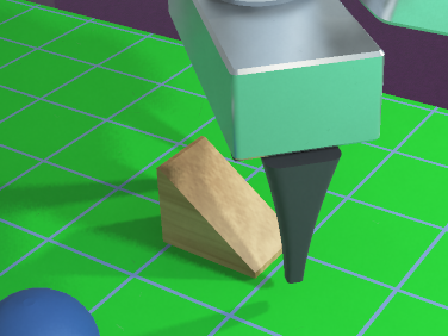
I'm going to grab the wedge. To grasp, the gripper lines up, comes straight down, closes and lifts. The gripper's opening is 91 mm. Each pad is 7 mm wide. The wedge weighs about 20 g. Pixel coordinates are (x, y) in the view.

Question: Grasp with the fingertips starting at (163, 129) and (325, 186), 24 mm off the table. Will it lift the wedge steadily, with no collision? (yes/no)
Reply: no
